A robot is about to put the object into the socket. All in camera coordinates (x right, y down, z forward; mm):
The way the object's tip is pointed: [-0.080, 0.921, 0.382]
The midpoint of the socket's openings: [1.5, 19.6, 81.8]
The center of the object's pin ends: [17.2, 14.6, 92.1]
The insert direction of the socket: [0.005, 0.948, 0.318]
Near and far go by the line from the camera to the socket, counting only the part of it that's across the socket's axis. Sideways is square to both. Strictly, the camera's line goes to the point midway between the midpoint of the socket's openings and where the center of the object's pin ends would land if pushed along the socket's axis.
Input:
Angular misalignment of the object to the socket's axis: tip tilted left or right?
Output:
Left
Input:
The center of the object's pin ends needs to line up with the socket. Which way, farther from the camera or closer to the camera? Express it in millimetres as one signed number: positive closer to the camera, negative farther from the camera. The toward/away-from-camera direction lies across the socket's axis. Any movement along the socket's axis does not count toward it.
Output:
13.2
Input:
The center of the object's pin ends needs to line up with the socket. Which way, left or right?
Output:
Left
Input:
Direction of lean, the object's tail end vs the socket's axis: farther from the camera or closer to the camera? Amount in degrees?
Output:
Closer, 3°
